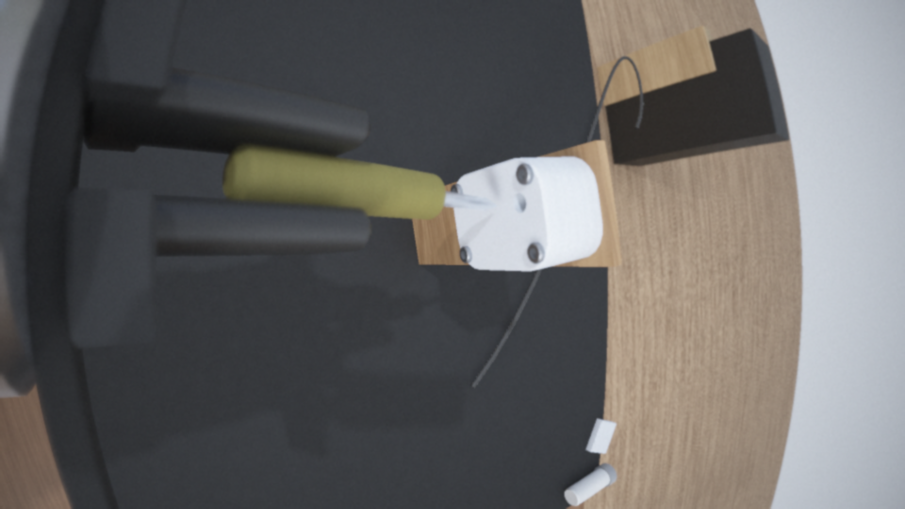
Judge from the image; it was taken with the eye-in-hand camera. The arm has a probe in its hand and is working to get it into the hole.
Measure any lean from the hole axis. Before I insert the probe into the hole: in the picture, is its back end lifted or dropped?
Lifted
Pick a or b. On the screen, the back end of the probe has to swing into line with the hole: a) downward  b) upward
a
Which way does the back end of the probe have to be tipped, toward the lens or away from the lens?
Away from the lens
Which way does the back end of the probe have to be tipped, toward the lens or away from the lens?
Away from the lens
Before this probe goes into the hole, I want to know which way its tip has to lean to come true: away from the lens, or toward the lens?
Toward the lens
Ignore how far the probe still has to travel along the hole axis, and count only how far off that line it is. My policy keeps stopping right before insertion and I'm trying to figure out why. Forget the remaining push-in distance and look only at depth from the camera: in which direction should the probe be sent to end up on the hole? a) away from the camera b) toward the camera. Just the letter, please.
b
